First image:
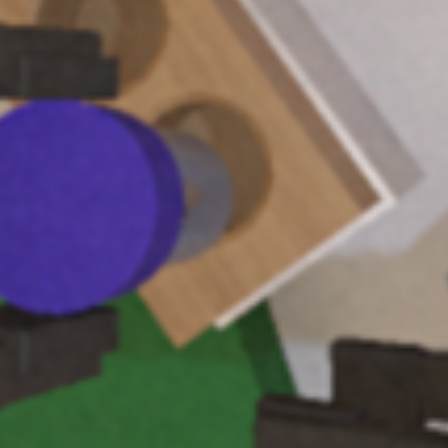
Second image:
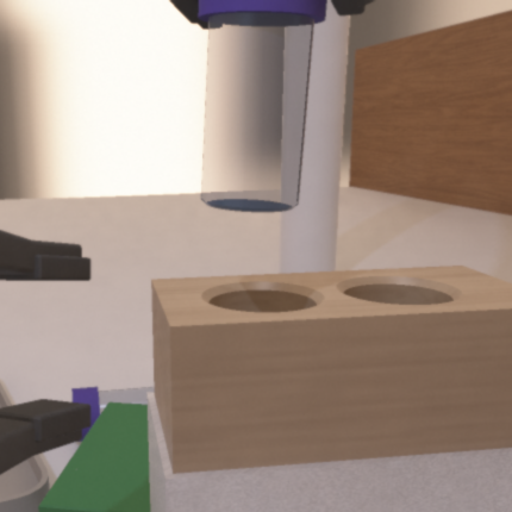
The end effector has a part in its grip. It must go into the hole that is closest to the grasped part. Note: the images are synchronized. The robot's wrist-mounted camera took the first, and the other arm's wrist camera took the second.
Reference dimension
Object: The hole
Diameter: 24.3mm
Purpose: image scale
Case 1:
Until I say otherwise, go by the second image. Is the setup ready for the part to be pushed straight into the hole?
No. Swing the part's back end 3 deg left, pivoting on its tip. Shift the part 3.2 mm right. Then push it straight in.
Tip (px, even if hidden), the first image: (169, 197)
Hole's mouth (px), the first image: (196, 170)
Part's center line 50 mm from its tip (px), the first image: (55, 205)
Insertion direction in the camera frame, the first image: [0.20, 0.00, 0.98]
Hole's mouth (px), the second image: (262, 295)
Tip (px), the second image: (249, 205)
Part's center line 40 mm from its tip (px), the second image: (261, 9)
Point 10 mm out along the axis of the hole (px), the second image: (262, 252)
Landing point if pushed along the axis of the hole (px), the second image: (248, 295)
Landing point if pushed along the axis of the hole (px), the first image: (202, 187)
